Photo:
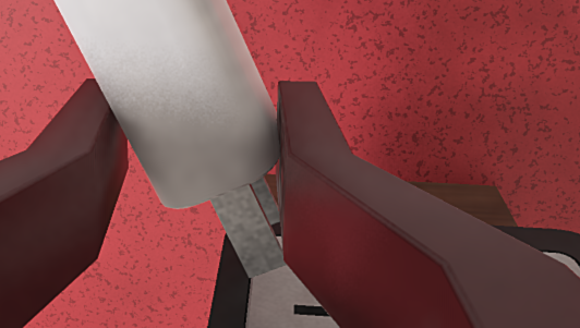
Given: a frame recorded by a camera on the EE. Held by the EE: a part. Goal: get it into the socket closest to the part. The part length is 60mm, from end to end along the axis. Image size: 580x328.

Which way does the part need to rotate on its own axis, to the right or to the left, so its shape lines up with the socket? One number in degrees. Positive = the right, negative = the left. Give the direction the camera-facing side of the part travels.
-5

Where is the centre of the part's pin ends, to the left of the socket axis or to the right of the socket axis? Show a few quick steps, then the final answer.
Leading end at (267, 246), socket at (316, 284)
Gap along the axis ≈ 3.9 mm
Pushed straight in, it lands at (267, 266)
Its miss has a component of 50.1 px to the left
Scale that way ≈ 6.21 px/mm
Offset = 50.1 / 6.21 = 8.1 mm
Answer: left

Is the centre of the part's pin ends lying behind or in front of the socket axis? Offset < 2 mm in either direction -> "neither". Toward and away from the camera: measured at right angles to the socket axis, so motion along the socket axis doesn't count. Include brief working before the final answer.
Leading end at (267, 246), socket at (316, 284)
Gap along the axis ≈ 3.9 mm
Pushed straight in, it lands at (267, 266)
Its miss has a component of 13.7 px away from the viewer
Scale that way ≈ 3.83 px/mm
Offset = 13.7 / 3.83 = 3.6 mm
Answer: behind

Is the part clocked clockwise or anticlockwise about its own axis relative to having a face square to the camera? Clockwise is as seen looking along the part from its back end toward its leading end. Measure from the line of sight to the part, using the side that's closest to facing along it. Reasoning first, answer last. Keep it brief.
Across its leading end, its midline runs from (249, 253) to (285, 239)
Square to the camera, that would run from (250, 255) to (284, 237)
So it's rolled about 13° clockwise
Answer: clockwise

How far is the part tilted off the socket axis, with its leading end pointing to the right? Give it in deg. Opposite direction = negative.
24

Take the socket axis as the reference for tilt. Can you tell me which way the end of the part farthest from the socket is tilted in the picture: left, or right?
Left

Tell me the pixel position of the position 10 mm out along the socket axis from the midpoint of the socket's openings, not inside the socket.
(319, 229)

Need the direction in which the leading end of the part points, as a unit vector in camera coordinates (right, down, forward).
[0.40, 0.88, 0.27]
